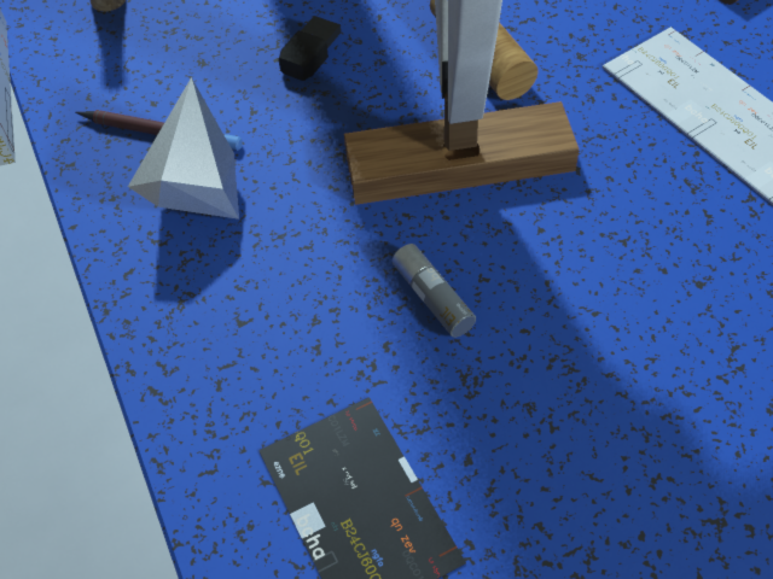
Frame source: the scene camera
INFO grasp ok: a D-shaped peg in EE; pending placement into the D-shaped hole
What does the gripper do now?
It's lined up and straight, so slide it straight in.
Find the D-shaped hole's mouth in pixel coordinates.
(461, 149)
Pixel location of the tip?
(460, 141)
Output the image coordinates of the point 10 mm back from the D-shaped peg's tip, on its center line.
(461, 127)
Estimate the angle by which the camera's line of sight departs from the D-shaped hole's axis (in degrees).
43
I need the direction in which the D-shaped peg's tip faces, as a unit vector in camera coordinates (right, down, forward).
[0.04, 0.56, 0.82]
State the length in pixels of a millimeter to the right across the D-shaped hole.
2.0
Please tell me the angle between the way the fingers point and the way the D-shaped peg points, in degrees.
0
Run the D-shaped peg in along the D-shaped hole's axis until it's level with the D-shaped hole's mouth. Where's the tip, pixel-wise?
(460, 148)
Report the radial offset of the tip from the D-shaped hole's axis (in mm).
1
